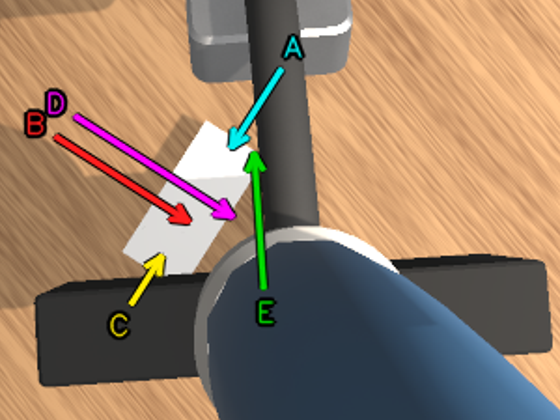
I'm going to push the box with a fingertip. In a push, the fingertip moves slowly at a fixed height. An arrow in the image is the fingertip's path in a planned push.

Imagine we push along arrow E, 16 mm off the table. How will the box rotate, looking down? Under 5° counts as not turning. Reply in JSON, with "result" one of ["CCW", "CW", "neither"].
{"result": "CCW"}
